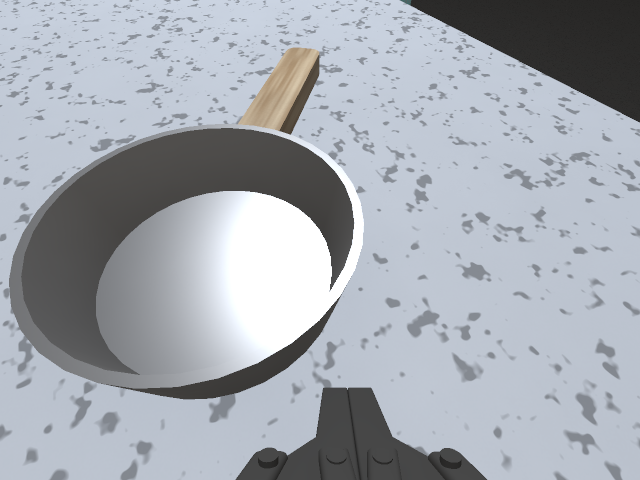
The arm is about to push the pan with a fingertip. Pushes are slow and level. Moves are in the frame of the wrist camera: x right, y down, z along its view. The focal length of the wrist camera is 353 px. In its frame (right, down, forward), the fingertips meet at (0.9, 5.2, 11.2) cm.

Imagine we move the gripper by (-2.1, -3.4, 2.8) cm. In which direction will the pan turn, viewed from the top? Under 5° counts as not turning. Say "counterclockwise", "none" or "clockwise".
counterclockwise

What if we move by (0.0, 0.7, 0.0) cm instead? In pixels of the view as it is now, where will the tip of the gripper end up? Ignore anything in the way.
(347, 425)

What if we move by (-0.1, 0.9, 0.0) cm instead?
(344, 429)

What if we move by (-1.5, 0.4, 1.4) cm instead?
(301, 395)
